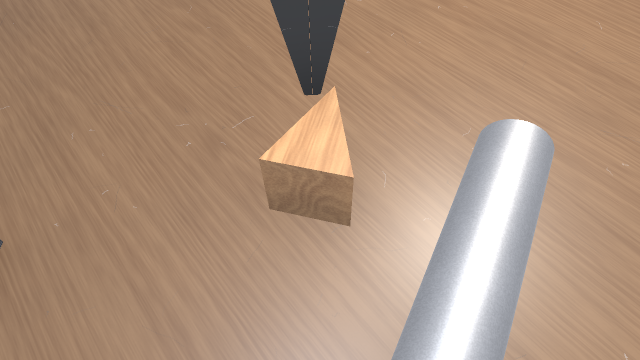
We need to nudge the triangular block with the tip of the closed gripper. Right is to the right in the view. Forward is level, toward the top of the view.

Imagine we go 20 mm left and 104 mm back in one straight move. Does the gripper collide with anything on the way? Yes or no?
Yes
